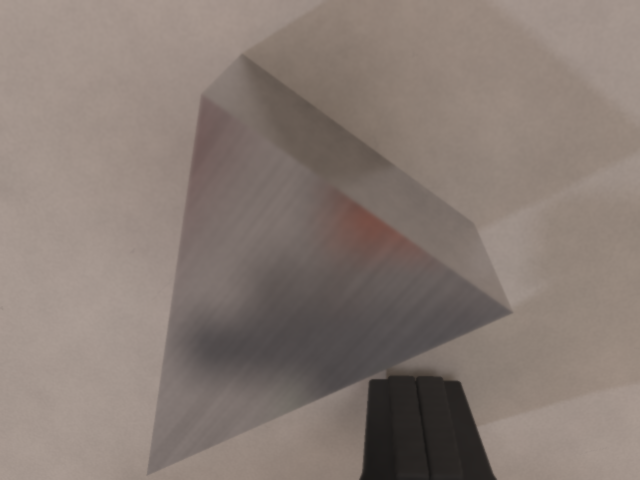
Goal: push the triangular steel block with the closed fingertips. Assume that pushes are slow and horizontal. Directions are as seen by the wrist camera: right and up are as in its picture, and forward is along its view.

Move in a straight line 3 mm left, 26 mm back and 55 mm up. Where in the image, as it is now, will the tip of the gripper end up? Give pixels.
(415, 178)

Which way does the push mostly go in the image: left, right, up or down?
up

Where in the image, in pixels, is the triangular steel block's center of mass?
(291, 263)

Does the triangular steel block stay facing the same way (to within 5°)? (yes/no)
no

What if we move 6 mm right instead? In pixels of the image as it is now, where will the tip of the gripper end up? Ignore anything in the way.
(435, 414)
